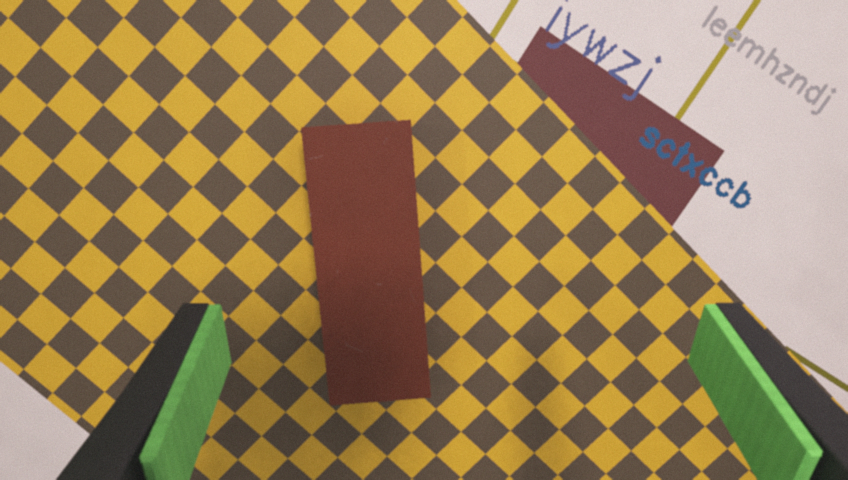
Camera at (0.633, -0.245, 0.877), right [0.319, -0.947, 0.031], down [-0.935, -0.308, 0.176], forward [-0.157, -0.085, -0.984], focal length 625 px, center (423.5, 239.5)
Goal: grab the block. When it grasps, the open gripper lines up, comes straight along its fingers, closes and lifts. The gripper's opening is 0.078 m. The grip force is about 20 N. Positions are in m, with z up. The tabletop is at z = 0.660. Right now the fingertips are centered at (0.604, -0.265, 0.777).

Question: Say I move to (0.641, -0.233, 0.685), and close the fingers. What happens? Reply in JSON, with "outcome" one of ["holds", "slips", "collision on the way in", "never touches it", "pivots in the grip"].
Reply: {"outcome": "never touches it"}
